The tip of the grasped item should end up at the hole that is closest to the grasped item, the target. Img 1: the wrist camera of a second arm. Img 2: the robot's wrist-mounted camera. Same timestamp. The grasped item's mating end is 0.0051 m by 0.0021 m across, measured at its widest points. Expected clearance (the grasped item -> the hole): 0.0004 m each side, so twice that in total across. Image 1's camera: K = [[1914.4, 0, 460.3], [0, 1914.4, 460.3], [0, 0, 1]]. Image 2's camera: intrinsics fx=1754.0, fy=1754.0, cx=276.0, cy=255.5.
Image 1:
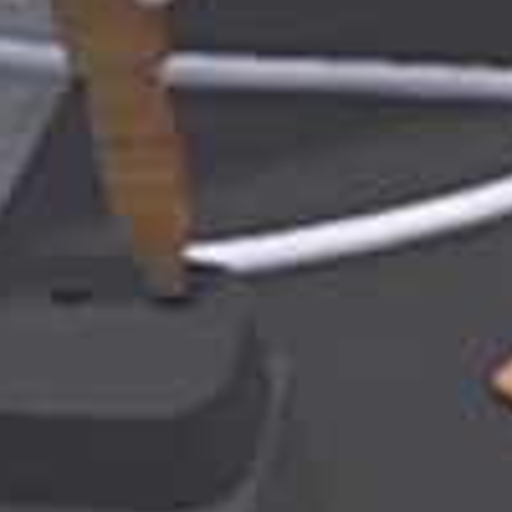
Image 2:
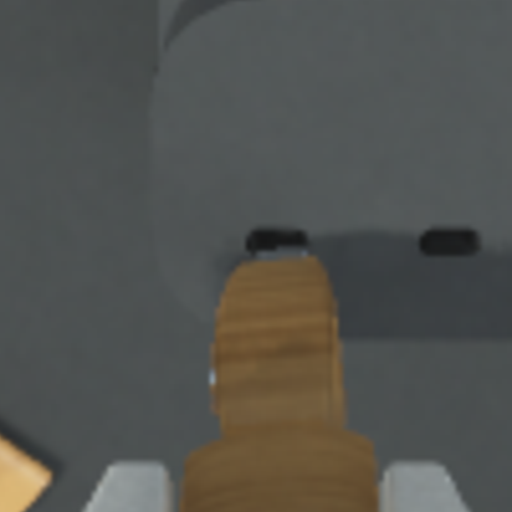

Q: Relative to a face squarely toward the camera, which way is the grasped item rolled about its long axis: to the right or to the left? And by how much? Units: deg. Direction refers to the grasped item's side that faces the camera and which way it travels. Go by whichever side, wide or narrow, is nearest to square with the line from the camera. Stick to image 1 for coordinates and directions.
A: Can't tell exactly from this view: probably between 42 degrees left and 9 degrees right. I'd look again from closer, or from another side.

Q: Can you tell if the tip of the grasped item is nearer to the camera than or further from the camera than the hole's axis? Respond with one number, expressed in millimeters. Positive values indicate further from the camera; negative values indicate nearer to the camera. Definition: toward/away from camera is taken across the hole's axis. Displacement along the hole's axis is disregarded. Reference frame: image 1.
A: 1

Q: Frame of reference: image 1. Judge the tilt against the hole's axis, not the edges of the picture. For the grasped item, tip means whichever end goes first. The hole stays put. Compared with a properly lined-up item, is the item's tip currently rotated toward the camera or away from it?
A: The tip is rotated 2° toward the camera.

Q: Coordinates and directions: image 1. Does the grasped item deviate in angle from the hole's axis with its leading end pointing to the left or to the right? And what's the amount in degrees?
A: 1 degree left
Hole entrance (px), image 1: [174, 302]
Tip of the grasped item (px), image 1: [172, 290]
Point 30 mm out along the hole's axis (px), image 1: [130, 136]
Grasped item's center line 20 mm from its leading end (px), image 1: [145, 179]
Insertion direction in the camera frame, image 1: [0.08, 0.67, 0.74]
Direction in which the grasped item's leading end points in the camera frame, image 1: [0.07, 0.70, 0.71]
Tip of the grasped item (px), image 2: [280, 258]
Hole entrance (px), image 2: [277, 242]
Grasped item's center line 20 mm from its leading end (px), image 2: [280, 348]
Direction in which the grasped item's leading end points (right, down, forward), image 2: [0.01, -0.37, 0.93]
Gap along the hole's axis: 1 mm
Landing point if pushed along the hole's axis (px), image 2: [280, 254]
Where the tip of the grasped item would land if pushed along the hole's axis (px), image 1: [173, 296]

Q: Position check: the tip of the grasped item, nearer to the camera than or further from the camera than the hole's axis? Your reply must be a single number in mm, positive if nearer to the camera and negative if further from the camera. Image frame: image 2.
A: -1

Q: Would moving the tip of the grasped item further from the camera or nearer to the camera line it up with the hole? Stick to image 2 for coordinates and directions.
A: Nearer
